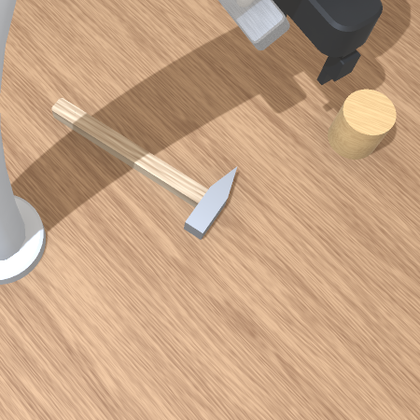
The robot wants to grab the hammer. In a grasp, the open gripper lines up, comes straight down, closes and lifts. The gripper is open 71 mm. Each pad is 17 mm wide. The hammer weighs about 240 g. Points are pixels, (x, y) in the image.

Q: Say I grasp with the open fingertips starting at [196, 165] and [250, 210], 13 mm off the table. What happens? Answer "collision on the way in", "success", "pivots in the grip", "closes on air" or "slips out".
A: success
